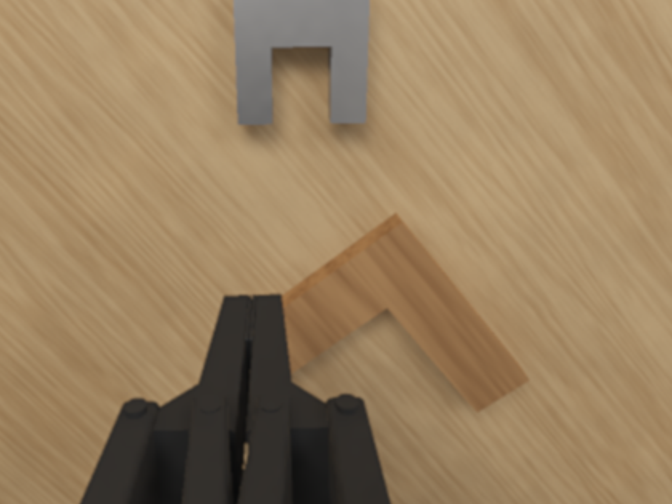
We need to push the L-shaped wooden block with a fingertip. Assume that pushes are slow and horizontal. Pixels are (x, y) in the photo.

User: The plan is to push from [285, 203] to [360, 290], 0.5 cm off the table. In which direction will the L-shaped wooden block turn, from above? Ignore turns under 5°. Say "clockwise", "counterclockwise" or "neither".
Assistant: neither
